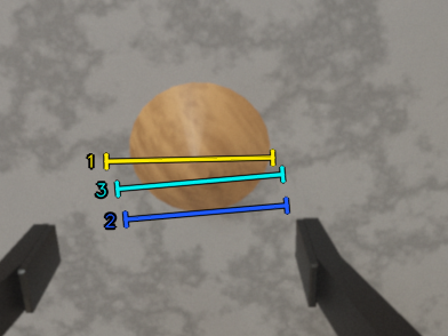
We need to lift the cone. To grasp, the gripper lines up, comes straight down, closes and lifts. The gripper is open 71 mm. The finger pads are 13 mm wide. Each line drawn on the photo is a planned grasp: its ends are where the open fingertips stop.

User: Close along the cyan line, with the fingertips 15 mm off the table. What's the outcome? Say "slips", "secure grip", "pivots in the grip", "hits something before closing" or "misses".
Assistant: slips
